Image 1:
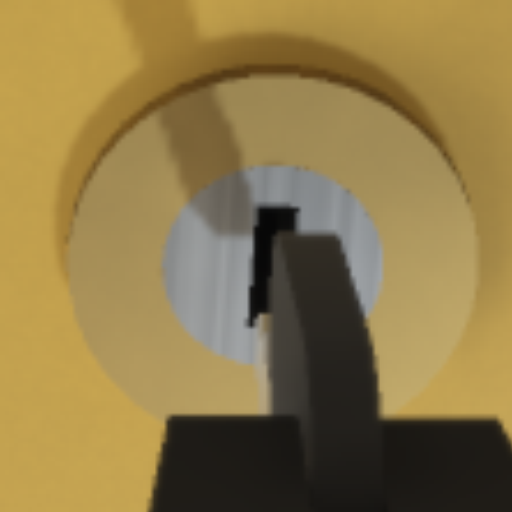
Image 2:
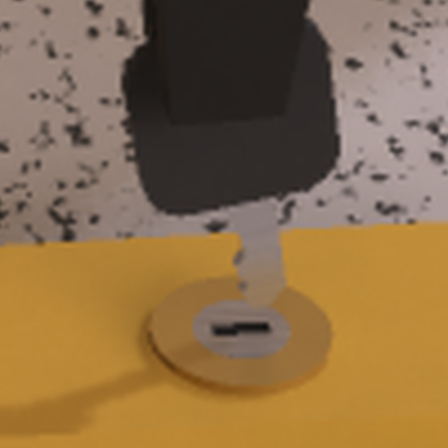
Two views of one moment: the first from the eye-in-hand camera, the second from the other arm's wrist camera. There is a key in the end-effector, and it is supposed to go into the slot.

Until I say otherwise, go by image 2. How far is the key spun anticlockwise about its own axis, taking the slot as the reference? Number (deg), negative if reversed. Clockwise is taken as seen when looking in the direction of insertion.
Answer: 3
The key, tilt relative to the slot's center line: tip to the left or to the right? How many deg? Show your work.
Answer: Tip at [259, 302]
30 mm back along its center line: [233, 129]
If it were straight, that would be at [270, 125]
The difference has a component of 36.2 px to the left
At about 7.48 px/mm, that's 36.2 / 7.48 = 4.8 mm
Its tail end leans asin(4.8 / 30) = 9° that way, so its tip points to the right
So: 9° right
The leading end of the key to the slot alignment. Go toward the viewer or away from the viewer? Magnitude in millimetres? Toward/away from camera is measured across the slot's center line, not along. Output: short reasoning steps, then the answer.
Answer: Image 2: tip at [259, 302], slot at [241, 329]
Image 1: tip at [273, 338], slot at [272, 266]
Let g be the gap along the axis, d the offset away from image 2's camera, and s the offset to the right in image 2
s ≈ 2.4 mm
In image 2 it looks 4.0 mm out along the axis: 0.8 g + 0.6 d = 4.0
In image 1 it looks -0.5 mm across the axis (right is positive): 0.92 d - 0.39 s = -0.5
Solving: g = 4.6 mm, d = 0.5 mm
So: 0.5 mm toward
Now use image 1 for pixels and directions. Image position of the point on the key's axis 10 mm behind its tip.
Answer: [285, 396]
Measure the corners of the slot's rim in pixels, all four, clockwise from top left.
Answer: [256, 204], [298, 206], [289, 328], [247, 326]
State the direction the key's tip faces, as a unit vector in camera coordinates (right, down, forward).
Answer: [-0.01, -0.09, 1.00]
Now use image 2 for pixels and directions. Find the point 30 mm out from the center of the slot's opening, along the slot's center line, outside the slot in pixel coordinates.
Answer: [250, 154]
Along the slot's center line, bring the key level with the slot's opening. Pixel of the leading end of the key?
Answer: [258, 328]
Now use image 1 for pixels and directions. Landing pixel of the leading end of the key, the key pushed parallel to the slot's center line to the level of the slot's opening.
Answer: [269, 302]
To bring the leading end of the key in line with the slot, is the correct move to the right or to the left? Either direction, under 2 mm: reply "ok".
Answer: ok
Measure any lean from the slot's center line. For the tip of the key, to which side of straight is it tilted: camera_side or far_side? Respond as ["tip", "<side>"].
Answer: ["tip", "far_side"]
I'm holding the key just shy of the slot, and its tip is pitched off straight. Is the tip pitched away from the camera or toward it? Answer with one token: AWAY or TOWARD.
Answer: AWAY
